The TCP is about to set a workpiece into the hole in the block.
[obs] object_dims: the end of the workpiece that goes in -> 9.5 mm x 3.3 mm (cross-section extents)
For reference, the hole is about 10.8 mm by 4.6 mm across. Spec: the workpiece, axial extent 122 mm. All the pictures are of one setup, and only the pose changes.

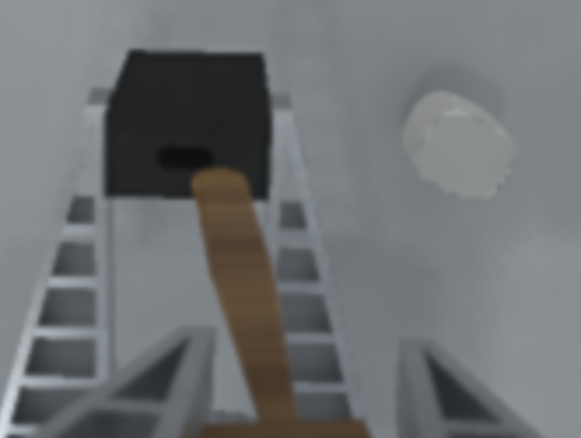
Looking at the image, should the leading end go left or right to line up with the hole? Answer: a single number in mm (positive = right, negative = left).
-6.2
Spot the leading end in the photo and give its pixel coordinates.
[217, 174]

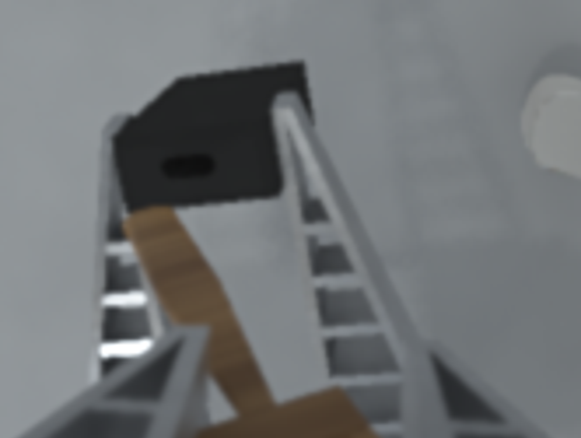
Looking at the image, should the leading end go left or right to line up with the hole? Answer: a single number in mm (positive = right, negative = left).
3.8
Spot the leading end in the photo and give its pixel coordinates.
[145, 214]

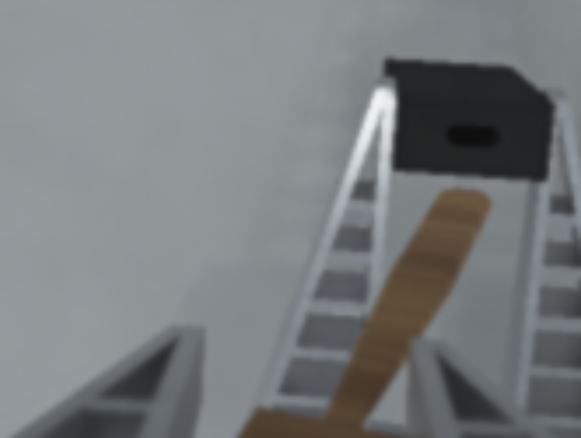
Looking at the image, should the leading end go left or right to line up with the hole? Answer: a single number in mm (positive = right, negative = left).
4.2
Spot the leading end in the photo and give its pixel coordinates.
[468, 194]

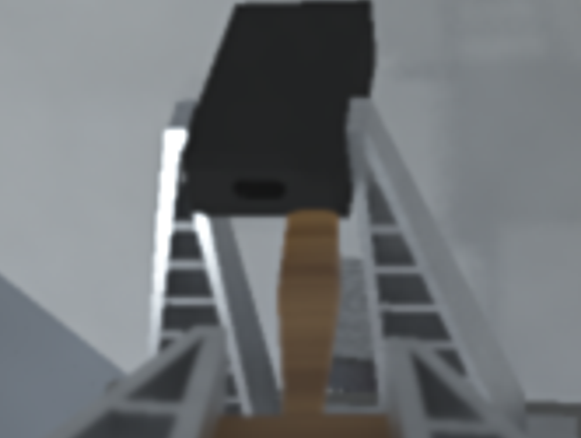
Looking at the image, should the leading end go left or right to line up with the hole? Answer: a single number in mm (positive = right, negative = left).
-10.8
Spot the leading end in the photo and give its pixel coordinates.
[312, 215]

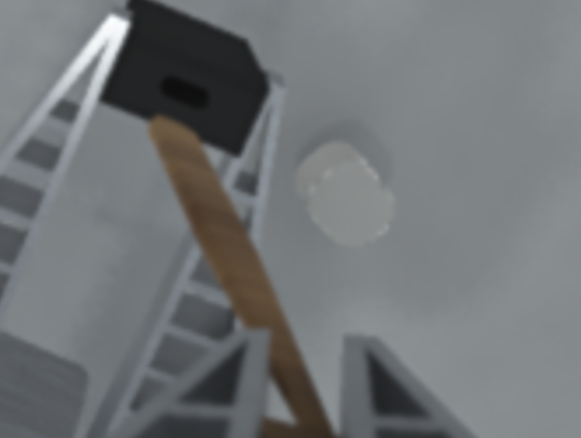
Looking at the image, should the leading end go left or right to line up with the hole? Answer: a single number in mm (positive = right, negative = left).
4.0
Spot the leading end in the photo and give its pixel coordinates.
[168, 124]

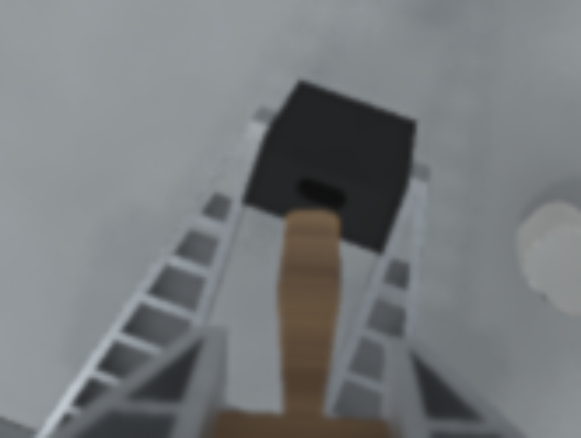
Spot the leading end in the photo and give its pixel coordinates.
[312, 215]

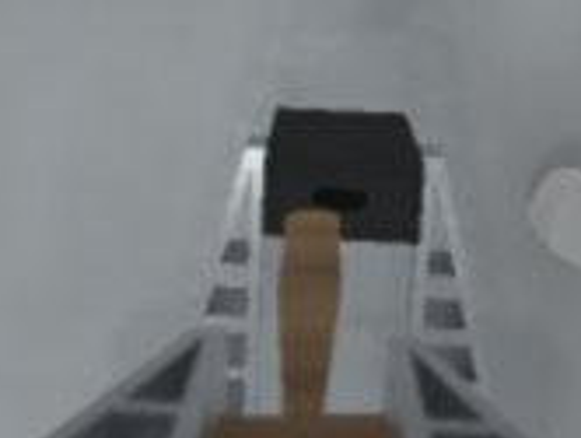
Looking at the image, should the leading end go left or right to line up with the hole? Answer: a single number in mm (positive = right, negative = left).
5.1
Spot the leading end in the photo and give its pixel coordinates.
[312, 215]

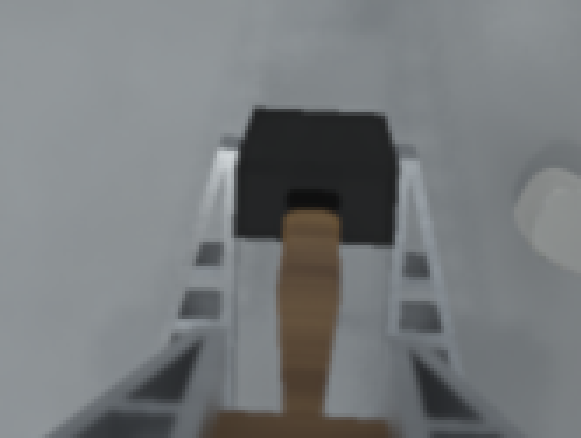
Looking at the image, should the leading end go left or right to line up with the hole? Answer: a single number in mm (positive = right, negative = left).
0.0
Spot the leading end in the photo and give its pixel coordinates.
[312, 215]
